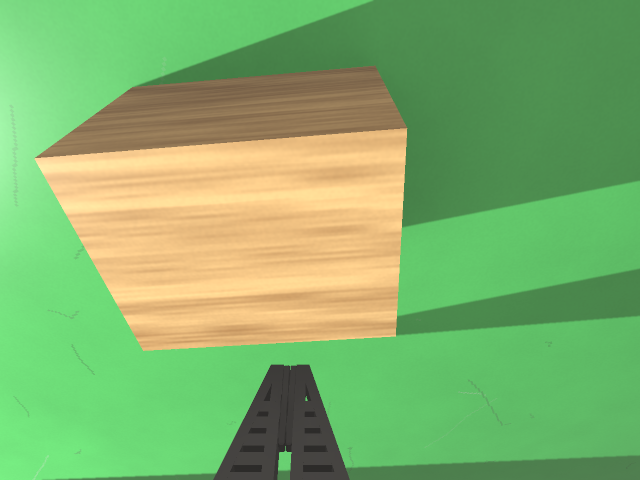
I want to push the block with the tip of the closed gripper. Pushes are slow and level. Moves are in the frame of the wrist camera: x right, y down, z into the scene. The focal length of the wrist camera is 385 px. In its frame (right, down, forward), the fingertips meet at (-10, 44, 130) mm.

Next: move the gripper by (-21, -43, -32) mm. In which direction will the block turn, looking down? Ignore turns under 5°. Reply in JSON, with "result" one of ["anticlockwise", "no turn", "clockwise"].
{"result": "clockwise"}

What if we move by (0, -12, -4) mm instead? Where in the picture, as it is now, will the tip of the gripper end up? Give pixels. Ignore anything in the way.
(289, 336)

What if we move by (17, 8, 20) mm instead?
(336, 371)
